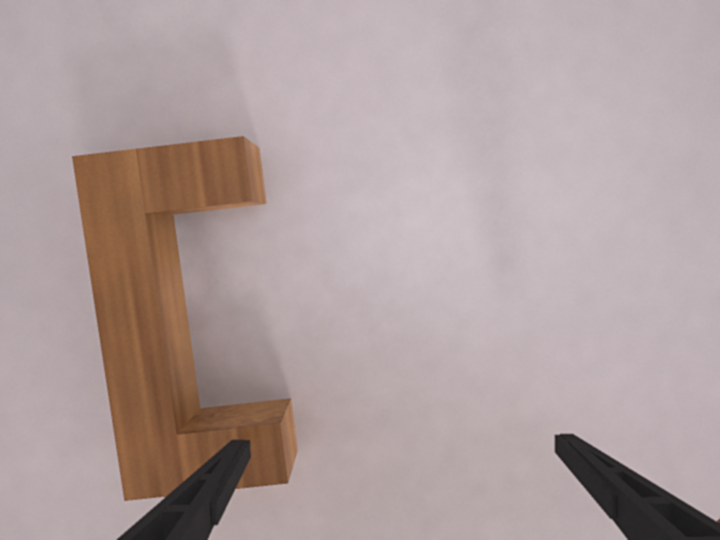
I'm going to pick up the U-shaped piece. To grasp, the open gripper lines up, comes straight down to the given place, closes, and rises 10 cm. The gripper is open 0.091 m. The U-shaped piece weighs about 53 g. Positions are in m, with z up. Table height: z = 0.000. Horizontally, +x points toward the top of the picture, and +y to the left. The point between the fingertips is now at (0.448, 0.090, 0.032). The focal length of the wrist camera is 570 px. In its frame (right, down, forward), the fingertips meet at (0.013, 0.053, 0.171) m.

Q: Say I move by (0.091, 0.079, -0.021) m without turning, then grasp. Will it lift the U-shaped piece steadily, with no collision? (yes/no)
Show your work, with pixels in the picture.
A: Open fingertips: (16, 149) and (295, 143)
Their height above the table: 0.011 m
Way in: clear.
The fingers overlap it by 0.015 m from their tips.
They meet a corner or a slope.
That's too steep for friction to hold.
Answer: no

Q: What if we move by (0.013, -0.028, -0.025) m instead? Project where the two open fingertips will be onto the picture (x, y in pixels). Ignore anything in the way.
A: (345, 383) and (611, 378)

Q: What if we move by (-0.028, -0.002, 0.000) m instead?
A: (258, 537) and (557, 532)

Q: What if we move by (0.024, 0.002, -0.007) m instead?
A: (247, 364) and (541, 359)

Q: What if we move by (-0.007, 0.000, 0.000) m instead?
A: (251, 472) and (553, 467)

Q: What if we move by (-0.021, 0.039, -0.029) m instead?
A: (158, 473) and (414, 469)
